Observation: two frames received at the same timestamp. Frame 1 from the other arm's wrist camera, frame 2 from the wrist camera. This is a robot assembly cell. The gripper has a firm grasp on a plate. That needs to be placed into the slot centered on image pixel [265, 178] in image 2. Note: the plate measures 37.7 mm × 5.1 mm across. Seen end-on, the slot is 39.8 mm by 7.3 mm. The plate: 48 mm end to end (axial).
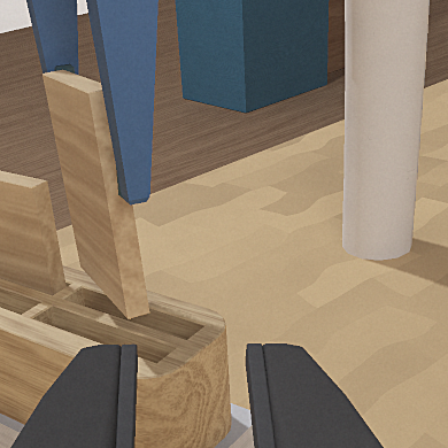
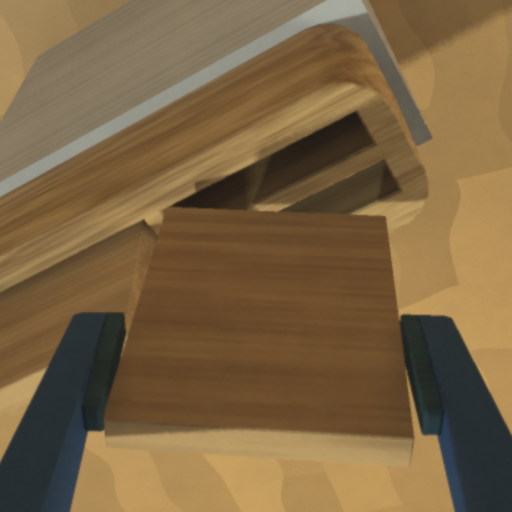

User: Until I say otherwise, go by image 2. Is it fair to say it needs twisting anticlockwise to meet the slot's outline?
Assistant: Yes
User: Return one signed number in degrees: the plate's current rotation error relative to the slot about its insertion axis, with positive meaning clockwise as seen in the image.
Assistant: 30
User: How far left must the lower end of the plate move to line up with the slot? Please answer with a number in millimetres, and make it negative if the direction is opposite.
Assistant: 1.1
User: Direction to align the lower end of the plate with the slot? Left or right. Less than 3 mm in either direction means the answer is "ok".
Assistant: ok
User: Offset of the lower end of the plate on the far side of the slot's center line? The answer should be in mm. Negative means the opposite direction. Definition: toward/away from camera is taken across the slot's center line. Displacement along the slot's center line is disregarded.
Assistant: 4.3
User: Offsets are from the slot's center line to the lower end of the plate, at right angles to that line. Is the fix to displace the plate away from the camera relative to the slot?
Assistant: No
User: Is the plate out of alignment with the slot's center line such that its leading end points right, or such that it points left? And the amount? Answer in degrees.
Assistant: right, 5°
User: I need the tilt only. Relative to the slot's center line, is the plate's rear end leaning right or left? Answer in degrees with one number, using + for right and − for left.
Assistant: -5
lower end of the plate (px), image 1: (112, 288)
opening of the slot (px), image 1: (130, 310)
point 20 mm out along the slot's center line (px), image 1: (120, 236)
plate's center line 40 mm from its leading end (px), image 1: (81, 118)
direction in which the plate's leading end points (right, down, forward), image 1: [0.14, 0.87, 0.47]
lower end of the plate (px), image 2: (274, 223)
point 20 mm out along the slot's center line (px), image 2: (269, 243)
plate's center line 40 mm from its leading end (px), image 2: (260, 395)
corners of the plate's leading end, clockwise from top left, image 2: (166, 206), (385, 215), (383, 239), (168, 230)
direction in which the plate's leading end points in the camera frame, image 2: [0.09, -0.52, 0.85]
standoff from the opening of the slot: 8.1 mm
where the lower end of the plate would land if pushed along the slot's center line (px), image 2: (272, 198)
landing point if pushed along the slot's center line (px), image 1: (116, 317)
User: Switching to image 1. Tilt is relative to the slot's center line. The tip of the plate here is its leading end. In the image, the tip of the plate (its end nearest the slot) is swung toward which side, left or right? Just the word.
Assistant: right
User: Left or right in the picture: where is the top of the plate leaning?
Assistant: Left
